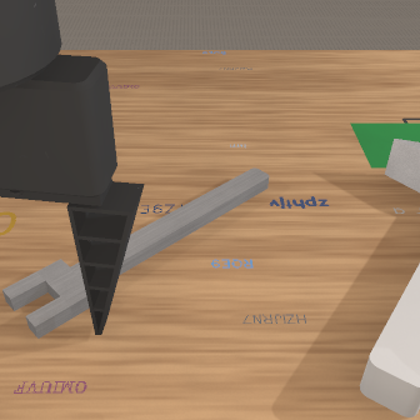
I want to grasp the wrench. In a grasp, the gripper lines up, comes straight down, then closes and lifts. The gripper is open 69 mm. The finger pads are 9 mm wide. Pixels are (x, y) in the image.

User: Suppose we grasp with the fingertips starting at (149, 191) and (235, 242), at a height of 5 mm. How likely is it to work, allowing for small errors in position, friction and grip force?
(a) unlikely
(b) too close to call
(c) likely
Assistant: c
